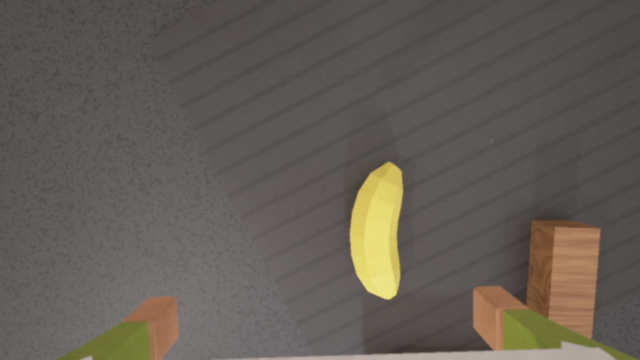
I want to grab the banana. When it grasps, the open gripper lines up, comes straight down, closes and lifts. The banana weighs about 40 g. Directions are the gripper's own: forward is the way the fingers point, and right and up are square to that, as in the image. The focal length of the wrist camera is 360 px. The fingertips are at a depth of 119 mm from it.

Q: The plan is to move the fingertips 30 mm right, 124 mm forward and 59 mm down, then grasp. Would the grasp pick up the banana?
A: No.

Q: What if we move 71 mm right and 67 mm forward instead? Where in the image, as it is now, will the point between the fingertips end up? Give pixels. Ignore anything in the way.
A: (461, 250)

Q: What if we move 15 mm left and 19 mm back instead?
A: (271, 343)

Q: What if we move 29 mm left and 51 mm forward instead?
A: (262, 266)

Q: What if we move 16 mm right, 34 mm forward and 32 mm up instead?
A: (358, 200)

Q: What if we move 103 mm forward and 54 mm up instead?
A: (319, 150)

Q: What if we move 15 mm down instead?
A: (326, 356)

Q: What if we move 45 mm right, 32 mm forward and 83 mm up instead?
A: (430, 72)
